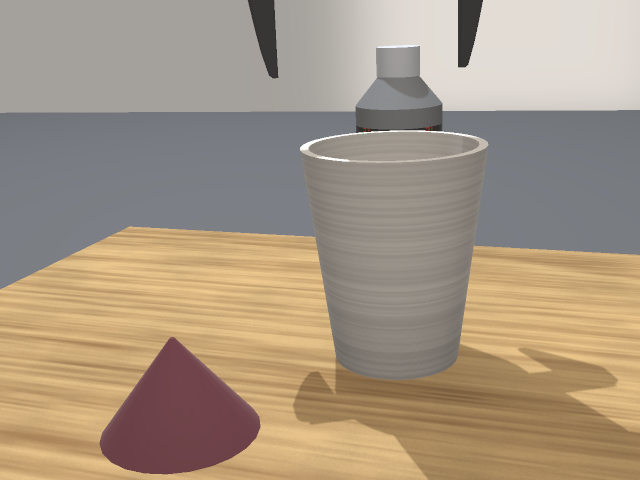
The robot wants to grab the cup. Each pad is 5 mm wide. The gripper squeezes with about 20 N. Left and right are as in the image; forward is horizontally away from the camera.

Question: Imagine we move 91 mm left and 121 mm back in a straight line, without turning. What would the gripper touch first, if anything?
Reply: Nothing
